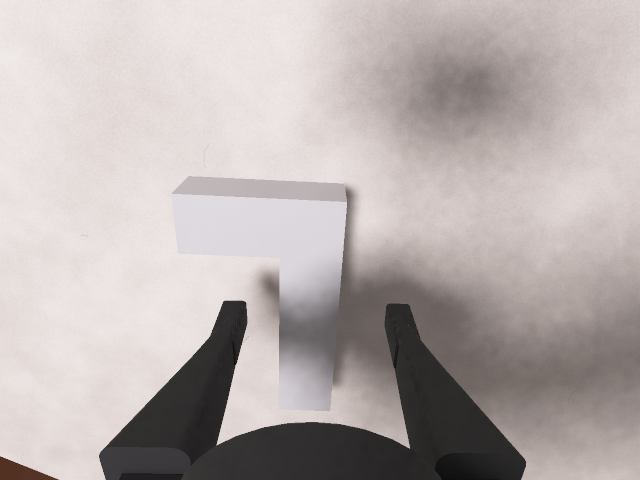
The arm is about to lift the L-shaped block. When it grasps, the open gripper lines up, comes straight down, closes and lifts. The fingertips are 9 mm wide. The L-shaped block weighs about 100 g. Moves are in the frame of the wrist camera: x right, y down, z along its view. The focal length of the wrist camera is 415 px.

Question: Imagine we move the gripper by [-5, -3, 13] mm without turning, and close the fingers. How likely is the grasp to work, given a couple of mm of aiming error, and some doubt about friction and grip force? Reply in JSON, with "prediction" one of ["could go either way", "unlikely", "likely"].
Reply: {"prediction": "unlikely"}
